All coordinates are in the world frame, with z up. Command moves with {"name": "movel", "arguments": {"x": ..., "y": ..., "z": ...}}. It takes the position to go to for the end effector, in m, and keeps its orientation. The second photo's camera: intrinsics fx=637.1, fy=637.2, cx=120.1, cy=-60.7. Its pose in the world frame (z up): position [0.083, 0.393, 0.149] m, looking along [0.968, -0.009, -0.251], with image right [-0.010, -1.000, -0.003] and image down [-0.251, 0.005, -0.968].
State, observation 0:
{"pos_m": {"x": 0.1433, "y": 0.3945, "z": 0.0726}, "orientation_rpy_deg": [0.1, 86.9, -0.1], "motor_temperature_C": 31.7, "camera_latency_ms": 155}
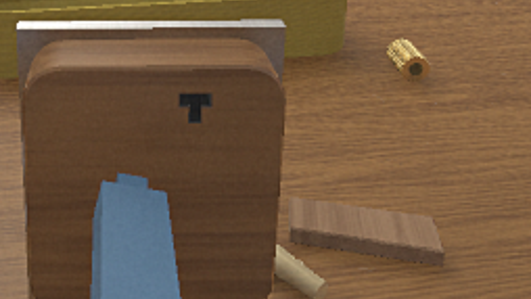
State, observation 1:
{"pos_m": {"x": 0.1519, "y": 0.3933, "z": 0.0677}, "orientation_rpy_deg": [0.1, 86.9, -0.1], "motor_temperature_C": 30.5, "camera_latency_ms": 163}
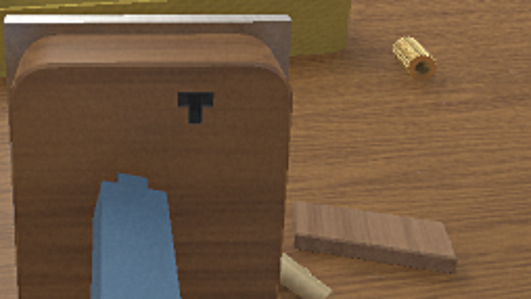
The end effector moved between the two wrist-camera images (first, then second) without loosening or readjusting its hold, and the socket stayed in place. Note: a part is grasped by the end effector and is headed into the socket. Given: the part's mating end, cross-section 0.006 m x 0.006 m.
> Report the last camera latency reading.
163 ms
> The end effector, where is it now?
{"x": 0.1519, "y": 0.3933, "z": 0.0677}
